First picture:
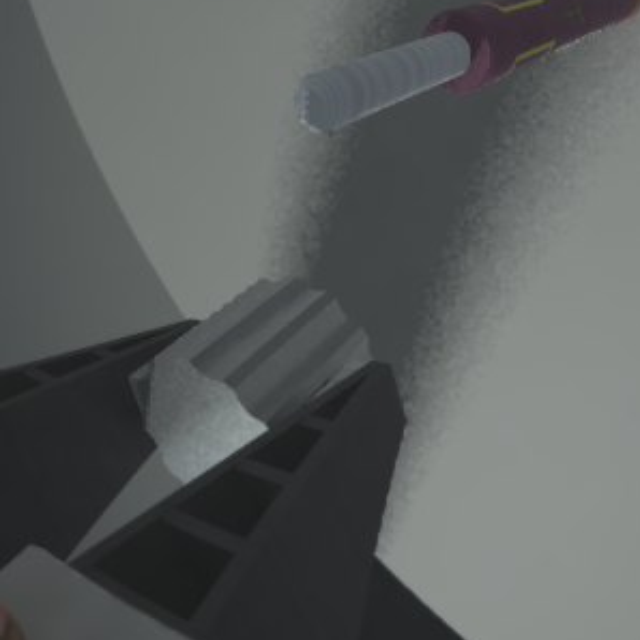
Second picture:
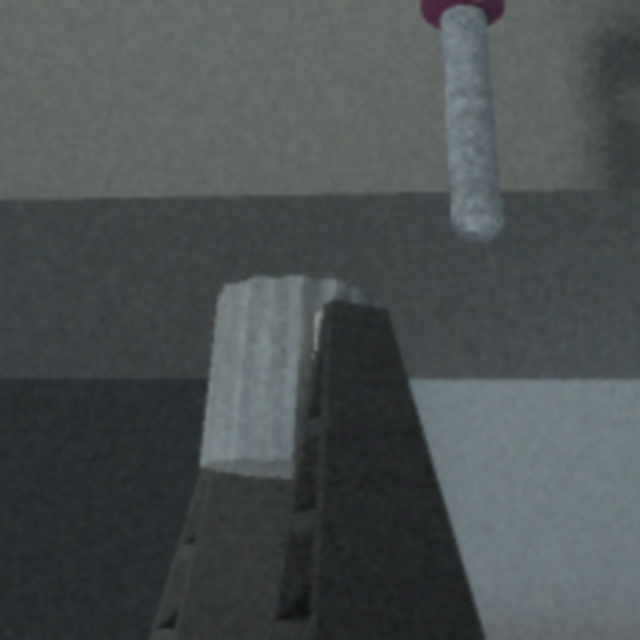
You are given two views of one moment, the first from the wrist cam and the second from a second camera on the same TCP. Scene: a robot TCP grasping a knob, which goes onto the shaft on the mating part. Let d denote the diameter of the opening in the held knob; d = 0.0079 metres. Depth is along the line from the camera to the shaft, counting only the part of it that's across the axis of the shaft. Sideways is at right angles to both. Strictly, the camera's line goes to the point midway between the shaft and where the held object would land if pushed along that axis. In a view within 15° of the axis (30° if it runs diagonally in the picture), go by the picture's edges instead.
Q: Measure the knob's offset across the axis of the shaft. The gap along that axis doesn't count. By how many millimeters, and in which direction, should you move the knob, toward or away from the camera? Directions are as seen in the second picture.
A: 10.8 mm away from the camera

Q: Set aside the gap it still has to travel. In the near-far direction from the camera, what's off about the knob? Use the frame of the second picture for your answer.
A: It's too near the camera.

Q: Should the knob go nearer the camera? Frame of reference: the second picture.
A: No

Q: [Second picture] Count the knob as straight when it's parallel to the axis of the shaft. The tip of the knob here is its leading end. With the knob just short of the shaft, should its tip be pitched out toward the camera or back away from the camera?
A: Back away from the camera

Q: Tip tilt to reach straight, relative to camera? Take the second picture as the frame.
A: 3° away from the camera.

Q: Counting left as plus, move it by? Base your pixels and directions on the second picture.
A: -24.7 mm
